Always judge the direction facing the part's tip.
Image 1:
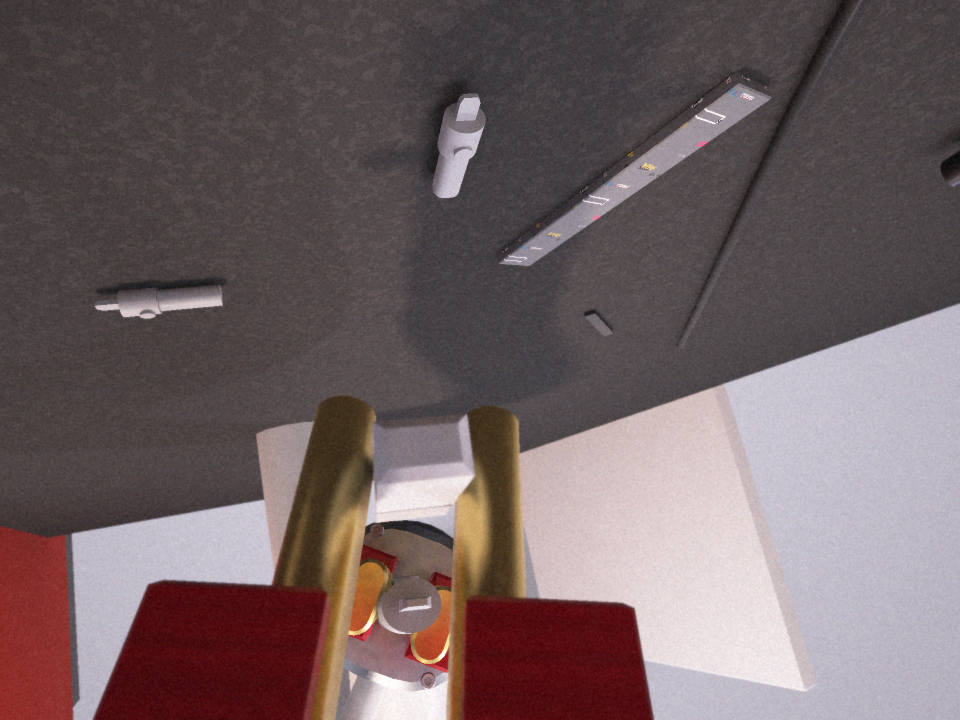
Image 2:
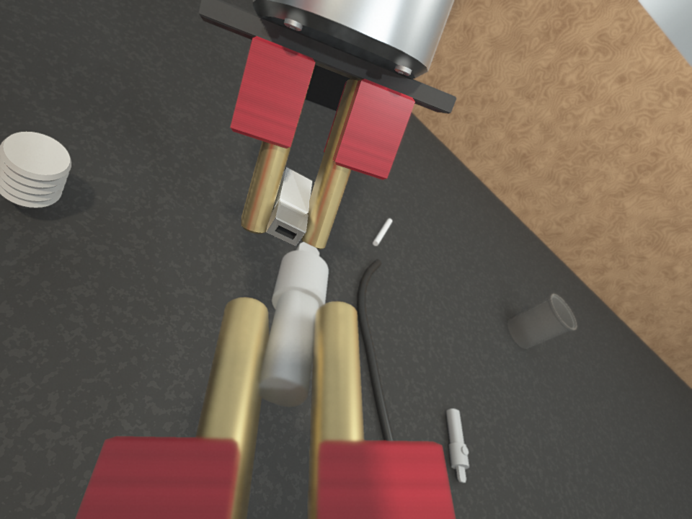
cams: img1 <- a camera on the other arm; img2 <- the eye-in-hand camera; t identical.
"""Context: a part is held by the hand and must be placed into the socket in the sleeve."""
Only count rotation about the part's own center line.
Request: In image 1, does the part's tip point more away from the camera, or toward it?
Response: Toward
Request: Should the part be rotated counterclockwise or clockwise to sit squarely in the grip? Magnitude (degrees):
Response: Clockwise, 24.7°
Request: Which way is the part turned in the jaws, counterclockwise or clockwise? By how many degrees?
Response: Counterclockwise, 24.7°
